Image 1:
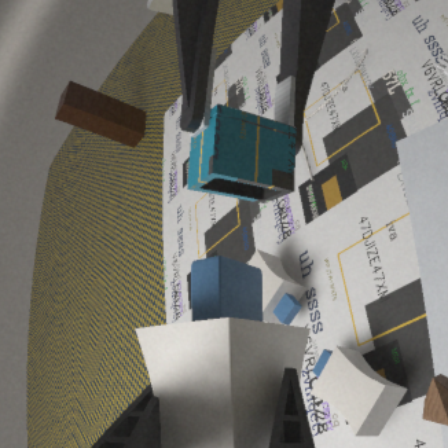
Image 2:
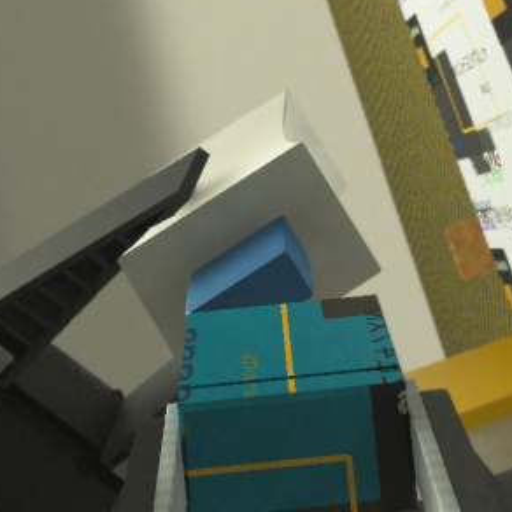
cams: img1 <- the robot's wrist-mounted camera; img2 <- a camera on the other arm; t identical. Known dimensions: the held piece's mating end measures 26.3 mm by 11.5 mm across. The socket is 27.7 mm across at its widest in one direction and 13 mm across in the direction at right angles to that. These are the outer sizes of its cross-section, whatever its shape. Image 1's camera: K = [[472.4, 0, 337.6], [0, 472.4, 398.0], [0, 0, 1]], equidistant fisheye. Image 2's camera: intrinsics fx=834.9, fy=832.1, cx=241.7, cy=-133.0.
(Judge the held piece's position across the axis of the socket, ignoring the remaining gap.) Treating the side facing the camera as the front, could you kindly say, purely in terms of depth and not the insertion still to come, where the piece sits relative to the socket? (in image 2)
Behind it
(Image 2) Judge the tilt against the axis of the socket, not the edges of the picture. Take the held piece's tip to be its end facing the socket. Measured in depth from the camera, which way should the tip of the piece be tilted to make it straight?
Away from the camera
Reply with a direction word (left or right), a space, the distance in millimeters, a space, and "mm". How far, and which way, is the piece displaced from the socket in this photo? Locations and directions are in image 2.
left 6.7 mm
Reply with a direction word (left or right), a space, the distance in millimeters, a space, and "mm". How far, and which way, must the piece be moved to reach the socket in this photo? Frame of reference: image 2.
right 6.7 mm
